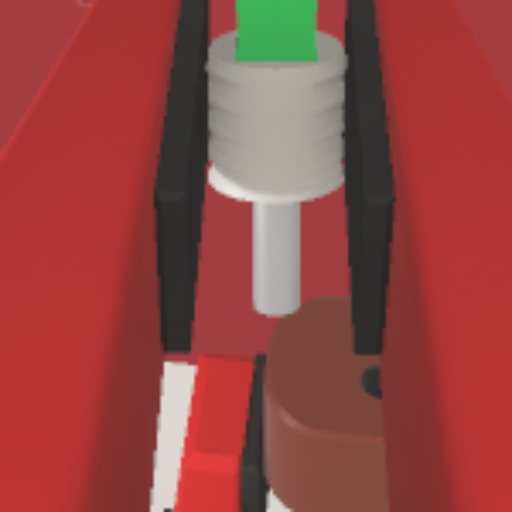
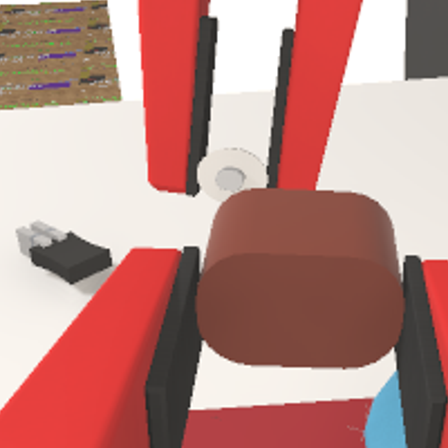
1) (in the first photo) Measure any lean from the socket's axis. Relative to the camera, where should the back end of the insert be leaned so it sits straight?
Toward the camera
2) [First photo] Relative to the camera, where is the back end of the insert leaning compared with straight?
Away from the camera
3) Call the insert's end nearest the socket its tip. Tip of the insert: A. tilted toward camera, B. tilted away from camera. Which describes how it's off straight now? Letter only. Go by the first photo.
A
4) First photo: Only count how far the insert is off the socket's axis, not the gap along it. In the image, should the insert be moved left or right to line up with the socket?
Right
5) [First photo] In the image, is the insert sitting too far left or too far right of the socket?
Left
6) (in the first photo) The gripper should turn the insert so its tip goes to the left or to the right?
So the tip goes to the left.
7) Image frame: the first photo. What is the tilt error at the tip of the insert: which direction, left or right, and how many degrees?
Right, 3°
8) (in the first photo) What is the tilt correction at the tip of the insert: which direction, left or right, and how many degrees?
Left, 3°
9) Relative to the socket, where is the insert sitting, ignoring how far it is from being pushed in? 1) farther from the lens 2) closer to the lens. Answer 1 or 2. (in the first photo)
2
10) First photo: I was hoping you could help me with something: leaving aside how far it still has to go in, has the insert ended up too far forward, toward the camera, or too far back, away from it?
forward
